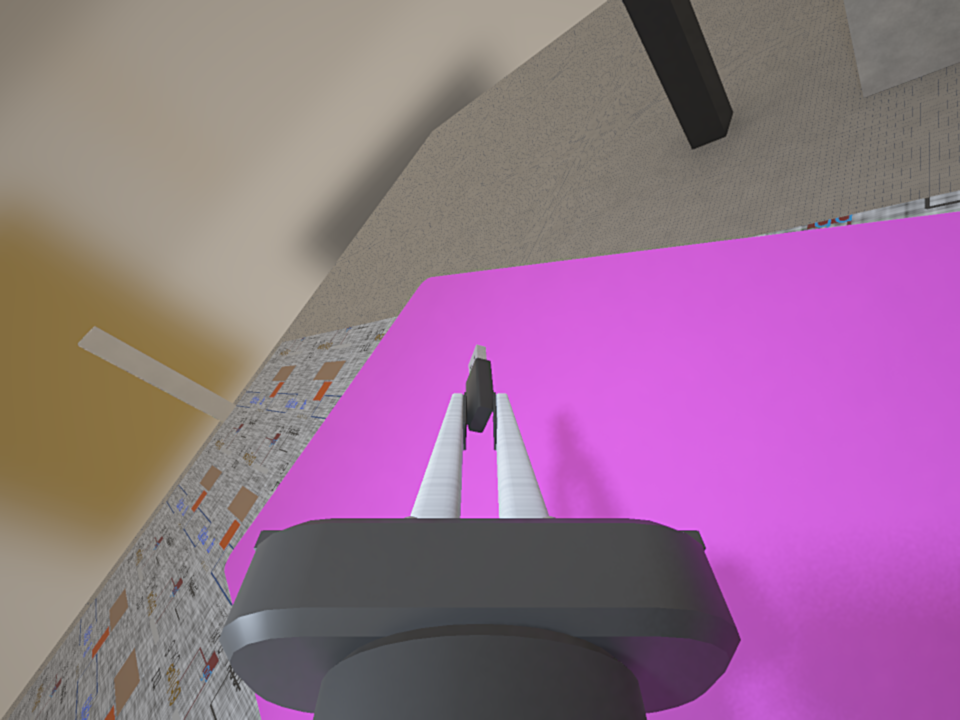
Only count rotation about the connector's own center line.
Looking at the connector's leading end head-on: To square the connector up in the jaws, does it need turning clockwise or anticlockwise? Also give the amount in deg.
clockwise, 18°

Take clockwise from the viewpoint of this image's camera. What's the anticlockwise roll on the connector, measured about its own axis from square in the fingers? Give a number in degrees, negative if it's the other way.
-18

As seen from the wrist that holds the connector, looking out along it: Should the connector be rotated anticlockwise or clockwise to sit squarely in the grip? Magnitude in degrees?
anticlockwise, 18°

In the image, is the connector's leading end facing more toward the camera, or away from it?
away
